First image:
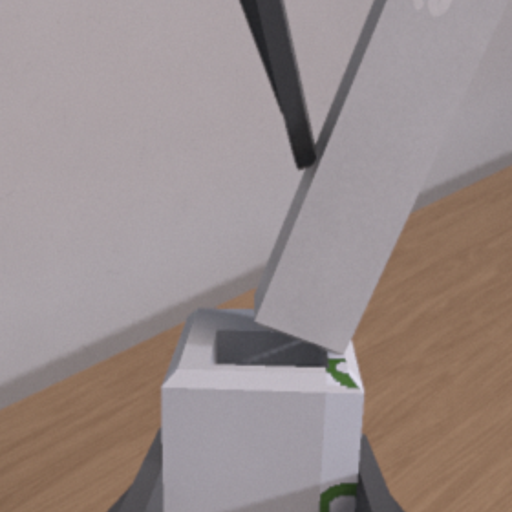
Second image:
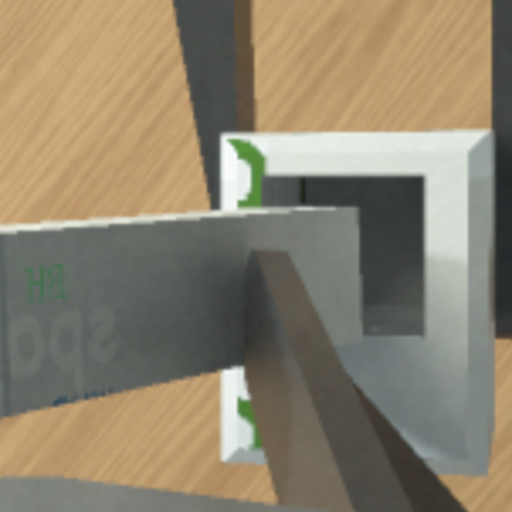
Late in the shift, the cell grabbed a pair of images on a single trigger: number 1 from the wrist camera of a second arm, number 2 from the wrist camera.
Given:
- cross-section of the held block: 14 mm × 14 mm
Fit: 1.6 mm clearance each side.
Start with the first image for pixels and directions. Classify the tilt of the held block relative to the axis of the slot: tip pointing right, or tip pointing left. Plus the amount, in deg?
left, 20°

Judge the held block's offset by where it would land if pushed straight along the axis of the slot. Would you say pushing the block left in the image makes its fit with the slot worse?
No

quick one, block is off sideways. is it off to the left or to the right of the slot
to the right

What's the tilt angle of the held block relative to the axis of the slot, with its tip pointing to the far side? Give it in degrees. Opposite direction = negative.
0

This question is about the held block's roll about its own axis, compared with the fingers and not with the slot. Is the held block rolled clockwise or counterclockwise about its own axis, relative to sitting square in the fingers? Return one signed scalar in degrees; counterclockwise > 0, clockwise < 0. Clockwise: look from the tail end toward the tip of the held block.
+5

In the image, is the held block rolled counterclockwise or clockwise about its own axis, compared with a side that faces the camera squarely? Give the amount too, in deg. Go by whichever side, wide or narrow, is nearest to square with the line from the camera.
counterclockwise, 10°

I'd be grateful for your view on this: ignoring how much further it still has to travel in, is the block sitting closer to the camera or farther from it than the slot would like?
farther

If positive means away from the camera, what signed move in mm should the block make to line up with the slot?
-2 mm
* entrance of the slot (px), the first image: [269, 347]
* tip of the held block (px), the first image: [295, 326]
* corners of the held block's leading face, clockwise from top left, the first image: [256, 300], [330, 328], [337, 355], [257, 325]
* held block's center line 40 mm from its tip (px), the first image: [410, 62]
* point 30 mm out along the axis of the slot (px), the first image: [276, 142]
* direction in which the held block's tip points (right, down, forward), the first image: [-0.35, 0.85, 0.39]
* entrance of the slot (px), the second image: [342, 254]
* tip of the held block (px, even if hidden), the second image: [302, 272]
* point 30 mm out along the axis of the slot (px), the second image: [304, 278]
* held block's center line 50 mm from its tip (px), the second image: [15, 311]
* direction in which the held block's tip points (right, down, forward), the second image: [0.65, -0.04, 0.76]
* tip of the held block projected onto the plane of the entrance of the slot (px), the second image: [305, 270]
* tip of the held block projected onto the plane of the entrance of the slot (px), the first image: [294, 344]
